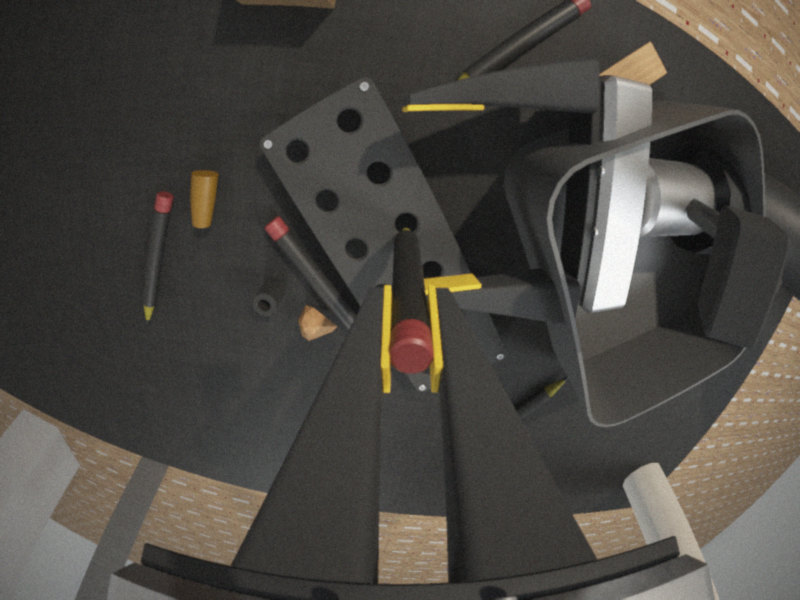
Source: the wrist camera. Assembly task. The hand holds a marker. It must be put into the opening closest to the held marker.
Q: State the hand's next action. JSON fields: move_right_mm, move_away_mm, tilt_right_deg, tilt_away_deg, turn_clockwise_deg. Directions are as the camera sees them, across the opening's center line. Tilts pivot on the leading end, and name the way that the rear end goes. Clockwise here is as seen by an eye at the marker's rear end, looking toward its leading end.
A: {"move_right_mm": 0.4, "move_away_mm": 0.2, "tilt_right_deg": 0, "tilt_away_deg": 0, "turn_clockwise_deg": 0}
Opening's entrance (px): [406, 224]
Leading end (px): [405, 227]
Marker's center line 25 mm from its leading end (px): [406, 242]
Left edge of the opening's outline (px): [394, 225]
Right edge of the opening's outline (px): [417, 224]
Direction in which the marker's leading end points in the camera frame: [0.00, -0.48, 0.88]
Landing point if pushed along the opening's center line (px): [405, 224]
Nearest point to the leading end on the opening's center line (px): [406, 228]
